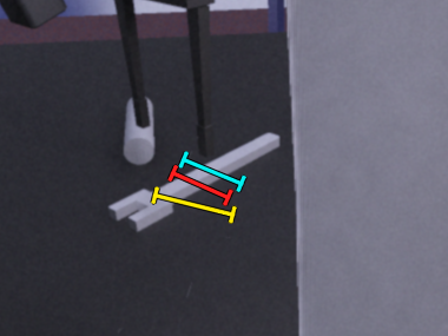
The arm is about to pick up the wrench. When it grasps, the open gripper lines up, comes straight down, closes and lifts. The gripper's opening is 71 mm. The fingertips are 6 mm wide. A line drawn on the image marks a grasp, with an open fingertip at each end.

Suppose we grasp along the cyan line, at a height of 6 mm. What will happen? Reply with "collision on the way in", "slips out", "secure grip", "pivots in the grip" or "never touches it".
secure grip
